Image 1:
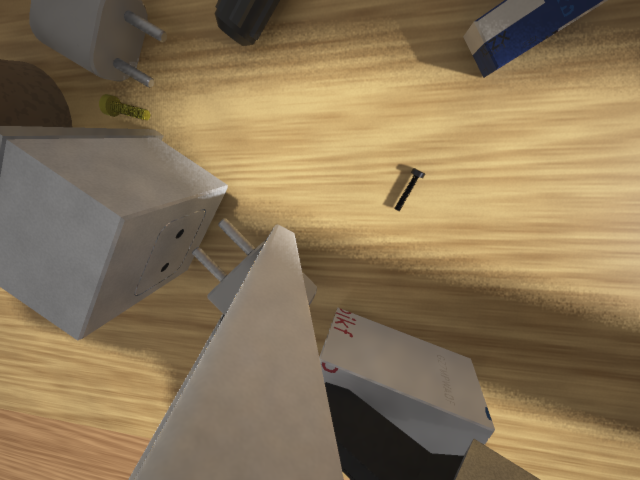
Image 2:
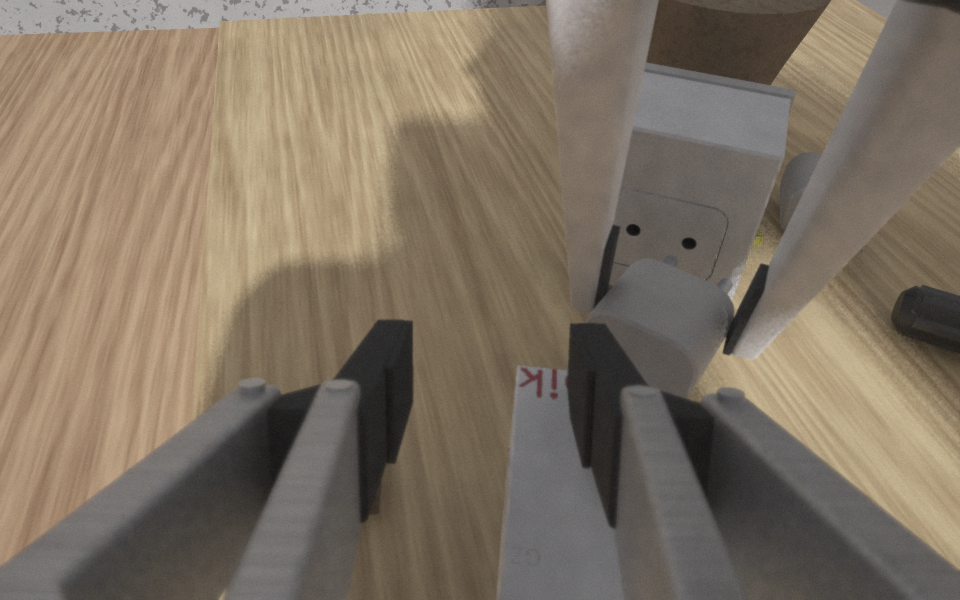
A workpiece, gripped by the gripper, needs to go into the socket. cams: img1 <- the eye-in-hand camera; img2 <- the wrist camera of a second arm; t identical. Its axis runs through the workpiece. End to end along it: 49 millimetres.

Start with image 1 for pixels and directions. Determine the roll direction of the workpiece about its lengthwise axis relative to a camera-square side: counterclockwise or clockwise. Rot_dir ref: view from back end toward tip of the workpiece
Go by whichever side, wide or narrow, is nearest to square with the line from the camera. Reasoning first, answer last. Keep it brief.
Across its tip, its midline runs from [192, 252] to [224, 217]
Square to the camera, that would run from [186, 254] to [228, 217]
So it's rolled about 33° counterclockwise
Answer: Counterclockwise

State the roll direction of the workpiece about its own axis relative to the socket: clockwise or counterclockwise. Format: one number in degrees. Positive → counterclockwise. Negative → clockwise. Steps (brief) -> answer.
Across its tip, its midline runs from [192, 252] to [224, 217]
Matched to the socket, that would run from [192, 252] to [224, 218]
So it's rolled about 1° clockwise
Answer: -1

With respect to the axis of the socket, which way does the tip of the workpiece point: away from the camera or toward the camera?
Toward

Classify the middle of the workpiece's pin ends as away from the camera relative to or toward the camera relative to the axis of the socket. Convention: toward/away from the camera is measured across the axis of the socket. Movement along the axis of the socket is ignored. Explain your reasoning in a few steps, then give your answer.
Image 1: tip at [207, 235], socket at [172, 251]
Image 2: tip at [698, 271], socket at [660, 236]
Let g be the gap along the axis, d the offset away from image 1's camera, and s the offset downward in image 1
s ≈ -13.6 mm
In image 1 it looks 7.2 mm out along the axis: 0.94 g + 0.34 d + 0.02 s = 7.2
In image 2 it looks 14.9 mm across the axis (right is positive): -0.54 d - 0.84 s = 14.9
Solving: g = 10.3 mm, d = -6.4 mm
Answer: Toward

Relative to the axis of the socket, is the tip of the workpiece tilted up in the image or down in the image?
Up

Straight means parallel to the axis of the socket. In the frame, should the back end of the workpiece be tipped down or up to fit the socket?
up

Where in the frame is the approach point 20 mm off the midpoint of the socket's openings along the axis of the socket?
[210, 277]

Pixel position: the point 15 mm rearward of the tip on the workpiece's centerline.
[233, 261]

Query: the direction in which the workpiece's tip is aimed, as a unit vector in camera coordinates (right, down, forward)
[-0.69, -0.72, -0.08]

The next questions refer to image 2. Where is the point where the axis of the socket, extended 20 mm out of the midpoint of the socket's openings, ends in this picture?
[650, 271]

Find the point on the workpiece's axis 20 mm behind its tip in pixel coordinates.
[674, 304]

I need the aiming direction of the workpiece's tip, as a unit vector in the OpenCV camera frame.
[0.56, -0.54, 0.62]

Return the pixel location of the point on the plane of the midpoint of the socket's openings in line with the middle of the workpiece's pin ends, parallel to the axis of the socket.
[702, 253]

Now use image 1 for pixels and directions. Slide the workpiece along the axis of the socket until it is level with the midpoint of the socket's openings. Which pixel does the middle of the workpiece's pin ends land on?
[188, 222]
